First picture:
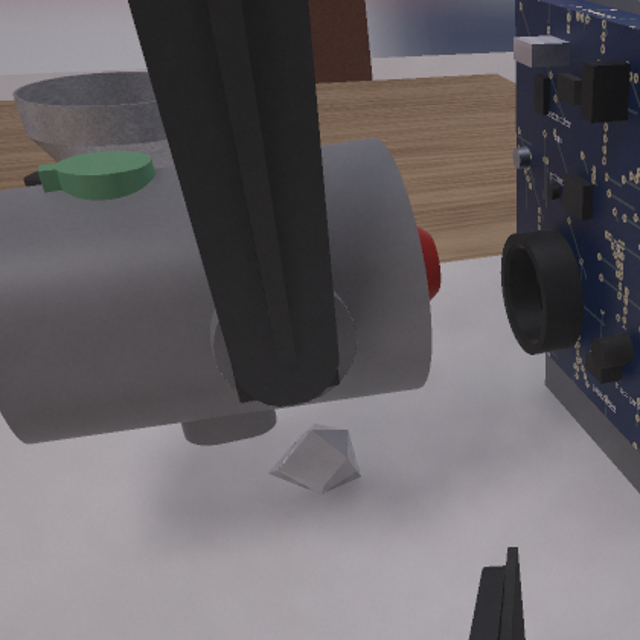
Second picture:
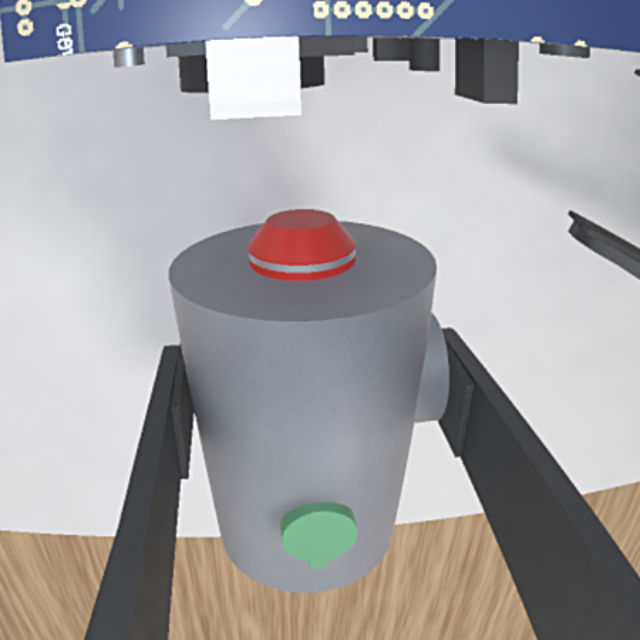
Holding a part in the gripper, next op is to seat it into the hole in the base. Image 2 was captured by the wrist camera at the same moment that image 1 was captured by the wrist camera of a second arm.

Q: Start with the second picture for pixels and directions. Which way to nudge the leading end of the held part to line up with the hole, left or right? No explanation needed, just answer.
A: left
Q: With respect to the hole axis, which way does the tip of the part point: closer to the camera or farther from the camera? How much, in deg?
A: 0°
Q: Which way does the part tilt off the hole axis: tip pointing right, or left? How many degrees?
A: left, 1°
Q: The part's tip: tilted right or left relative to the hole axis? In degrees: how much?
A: left, 1°
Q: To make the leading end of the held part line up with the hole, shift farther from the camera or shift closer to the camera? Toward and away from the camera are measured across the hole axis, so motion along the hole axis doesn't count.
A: farther
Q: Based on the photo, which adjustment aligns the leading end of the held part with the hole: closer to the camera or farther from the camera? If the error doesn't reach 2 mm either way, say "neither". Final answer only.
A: farther
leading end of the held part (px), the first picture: (431, 262)
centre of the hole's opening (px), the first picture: (522, 295)
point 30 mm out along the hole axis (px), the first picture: (401, 314)
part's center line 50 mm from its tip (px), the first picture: (183, 297)
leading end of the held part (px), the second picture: (300, 218)
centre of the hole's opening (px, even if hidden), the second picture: (252, 86)
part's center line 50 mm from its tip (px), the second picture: (306, 431)
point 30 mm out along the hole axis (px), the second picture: (259, 226)
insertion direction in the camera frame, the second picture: [-0.05, -0.93, -0.37]
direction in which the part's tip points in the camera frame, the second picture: [-0.07, -0.93, -0.37]
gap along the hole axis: 24.3 mm
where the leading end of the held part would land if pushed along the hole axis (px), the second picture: (297, 90)
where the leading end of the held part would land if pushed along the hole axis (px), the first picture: (534, 248)
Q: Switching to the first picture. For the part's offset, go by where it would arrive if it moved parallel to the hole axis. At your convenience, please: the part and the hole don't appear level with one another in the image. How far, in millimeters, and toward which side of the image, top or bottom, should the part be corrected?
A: Toward the bottom, 10.2 mm
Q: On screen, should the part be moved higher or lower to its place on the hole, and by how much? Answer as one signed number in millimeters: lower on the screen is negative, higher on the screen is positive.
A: -10.2 mm
